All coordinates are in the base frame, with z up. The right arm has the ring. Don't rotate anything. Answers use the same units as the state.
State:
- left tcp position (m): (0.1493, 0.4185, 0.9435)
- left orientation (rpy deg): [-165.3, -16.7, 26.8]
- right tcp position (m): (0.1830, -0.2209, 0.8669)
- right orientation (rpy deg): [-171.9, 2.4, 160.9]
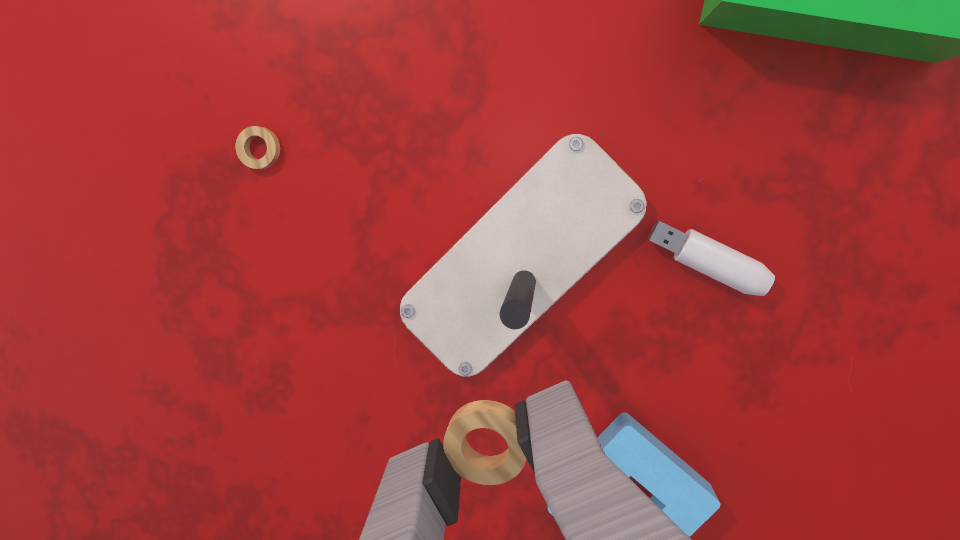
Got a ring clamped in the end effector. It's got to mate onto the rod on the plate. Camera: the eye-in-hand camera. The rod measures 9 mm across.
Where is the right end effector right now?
(0.1830, -0.2209, 0.8669)
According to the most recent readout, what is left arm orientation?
[-165.3, -16.7, 26.8]
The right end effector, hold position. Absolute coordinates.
(0.1830, -0.2209, 0.8669)
